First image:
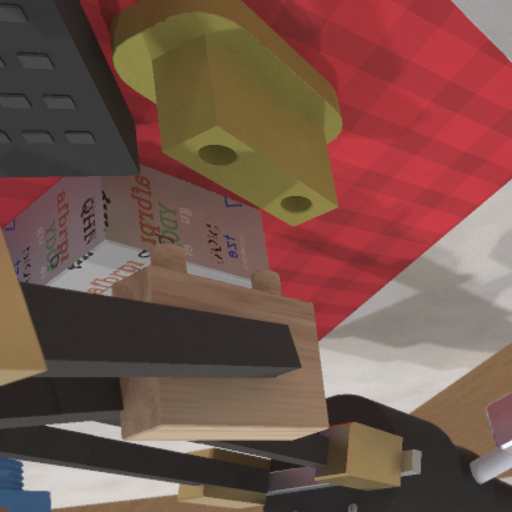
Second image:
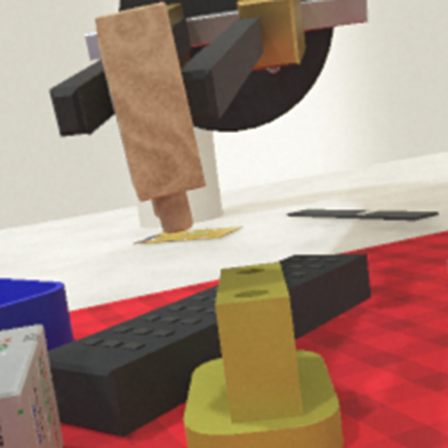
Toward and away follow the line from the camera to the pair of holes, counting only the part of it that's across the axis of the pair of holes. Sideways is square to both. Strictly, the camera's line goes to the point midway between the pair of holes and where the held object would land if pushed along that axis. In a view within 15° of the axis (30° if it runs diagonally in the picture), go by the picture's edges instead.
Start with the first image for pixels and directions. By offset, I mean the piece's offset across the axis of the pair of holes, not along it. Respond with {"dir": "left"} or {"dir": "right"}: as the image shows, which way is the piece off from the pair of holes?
{"dir": "left"}

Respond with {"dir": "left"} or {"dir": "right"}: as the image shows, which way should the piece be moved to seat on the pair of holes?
{"dir": "right"}

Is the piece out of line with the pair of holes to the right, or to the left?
left

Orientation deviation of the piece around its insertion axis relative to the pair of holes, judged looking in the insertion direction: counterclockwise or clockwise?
counterclockwise

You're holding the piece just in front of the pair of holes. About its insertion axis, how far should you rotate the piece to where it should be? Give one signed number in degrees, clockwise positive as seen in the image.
+10.2°

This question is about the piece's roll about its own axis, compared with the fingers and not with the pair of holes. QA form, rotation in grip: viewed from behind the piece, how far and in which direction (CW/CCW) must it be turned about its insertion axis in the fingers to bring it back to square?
20.5° CW

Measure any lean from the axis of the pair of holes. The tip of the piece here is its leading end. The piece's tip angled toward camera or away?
toward

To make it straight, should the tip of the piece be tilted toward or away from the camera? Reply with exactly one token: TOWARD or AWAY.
AWAY

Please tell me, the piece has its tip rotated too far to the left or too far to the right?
Too far to the right.

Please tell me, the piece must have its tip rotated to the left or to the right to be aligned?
To the left.

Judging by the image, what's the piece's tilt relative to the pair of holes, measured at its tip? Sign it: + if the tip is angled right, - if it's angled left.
1.5°

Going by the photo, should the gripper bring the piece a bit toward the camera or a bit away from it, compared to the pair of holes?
A bit toward the camera, 11 mm.

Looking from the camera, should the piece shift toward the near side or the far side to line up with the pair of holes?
Near side

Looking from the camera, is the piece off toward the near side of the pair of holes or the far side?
Far side
